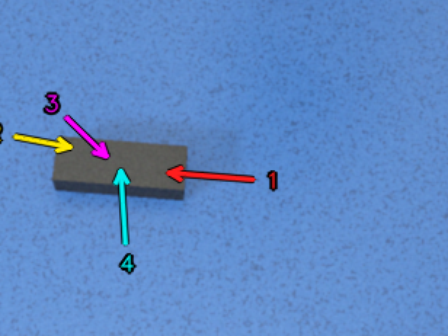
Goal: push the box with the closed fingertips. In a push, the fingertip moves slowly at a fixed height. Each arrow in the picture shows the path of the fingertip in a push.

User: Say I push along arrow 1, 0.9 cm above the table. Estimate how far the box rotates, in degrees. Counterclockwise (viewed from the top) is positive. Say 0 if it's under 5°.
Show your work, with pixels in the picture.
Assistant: The push goes from [252, 179] to [169, 172].
In the picture, it goes mostly left.
The center of mass is at [121, 168].
The push's line passes through the center of mass.
Pushing left, through the center of mass, slides it with almost no turn.
Answer: 0
